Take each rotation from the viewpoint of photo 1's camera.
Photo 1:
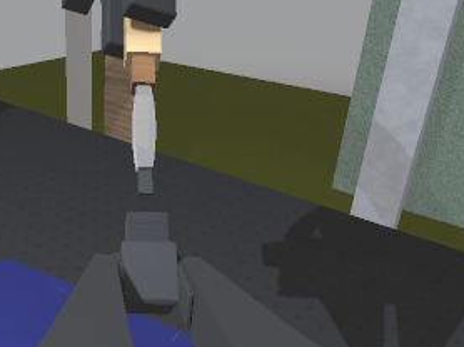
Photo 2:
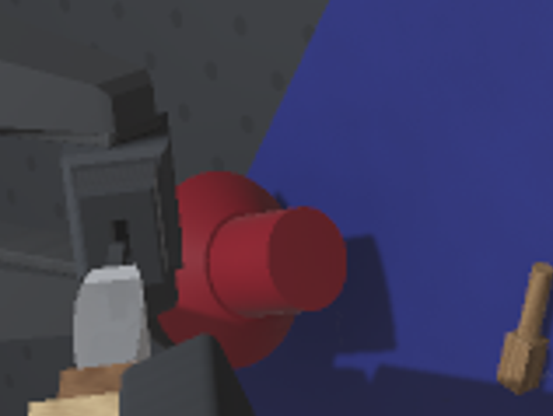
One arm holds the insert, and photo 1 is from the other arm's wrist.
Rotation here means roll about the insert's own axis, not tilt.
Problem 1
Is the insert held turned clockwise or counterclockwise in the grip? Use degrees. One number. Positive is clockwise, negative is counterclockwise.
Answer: -19
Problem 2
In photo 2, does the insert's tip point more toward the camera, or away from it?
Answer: Away
